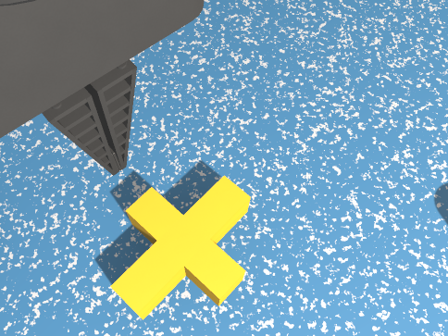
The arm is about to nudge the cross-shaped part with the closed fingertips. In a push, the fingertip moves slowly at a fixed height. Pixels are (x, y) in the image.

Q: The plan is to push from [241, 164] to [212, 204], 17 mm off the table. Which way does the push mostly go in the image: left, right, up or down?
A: down

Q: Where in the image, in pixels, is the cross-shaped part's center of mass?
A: [184, 245]

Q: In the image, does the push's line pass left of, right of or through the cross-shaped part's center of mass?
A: Through it

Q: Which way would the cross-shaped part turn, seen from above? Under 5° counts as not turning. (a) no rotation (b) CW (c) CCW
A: a
